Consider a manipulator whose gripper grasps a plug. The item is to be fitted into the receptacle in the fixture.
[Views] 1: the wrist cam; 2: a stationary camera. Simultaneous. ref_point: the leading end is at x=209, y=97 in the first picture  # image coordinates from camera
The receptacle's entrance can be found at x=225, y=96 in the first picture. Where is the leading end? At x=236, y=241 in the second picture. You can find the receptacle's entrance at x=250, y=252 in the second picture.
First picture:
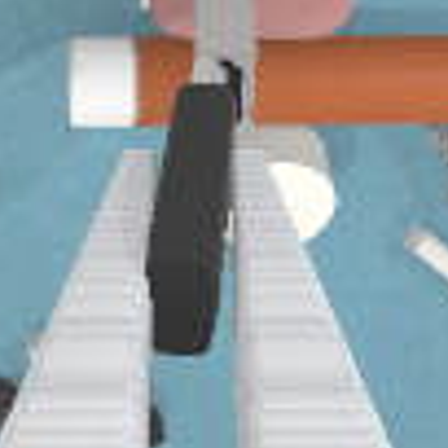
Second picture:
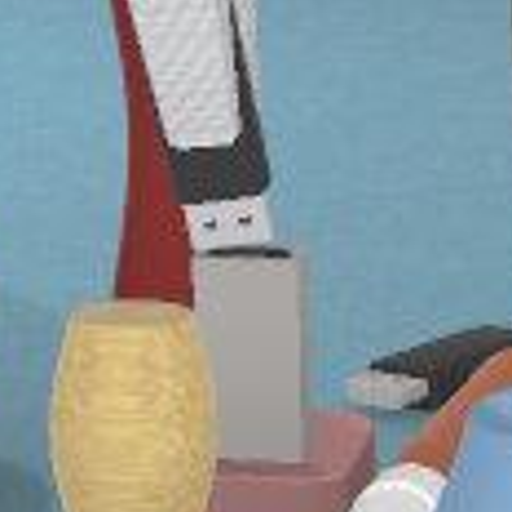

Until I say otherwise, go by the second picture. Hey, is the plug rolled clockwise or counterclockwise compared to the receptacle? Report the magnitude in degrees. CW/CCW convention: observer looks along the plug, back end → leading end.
0°

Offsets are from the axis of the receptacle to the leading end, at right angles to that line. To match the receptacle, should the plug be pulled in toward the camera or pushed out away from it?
Pushed out

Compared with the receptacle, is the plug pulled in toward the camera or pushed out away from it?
Pulled in

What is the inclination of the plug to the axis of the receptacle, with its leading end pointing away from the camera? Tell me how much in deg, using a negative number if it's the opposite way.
3

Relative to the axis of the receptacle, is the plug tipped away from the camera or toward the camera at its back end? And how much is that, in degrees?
Toward, 3°

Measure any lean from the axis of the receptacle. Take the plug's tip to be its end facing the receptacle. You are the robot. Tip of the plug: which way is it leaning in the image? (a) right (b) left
a
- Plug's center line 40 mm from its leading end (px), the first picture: x=185, y=261
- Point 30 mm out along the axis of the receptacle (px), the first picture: x=230, y=240
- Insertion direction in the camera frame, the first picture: [-0.01, -0.71, 0.70]
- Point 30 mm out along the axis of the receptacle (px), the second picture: x=245, y=81
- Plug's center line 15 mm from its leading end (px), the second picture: x=217, y=159
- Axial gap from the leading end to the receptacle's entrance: 2.5 mm
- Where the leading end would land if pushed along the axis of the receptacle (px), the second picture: x=236, y=255
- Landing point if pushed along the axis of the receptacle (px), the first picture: x=209, y=87

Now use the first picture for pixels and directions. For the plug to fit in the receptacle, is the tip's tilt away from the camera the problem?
Yes

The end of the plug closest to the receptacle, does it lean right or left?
It leans right.

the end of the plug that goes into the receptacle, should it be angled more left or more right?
left

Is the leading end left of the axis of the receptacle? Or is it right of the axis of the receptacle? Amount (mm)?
Left, 2.3 mm
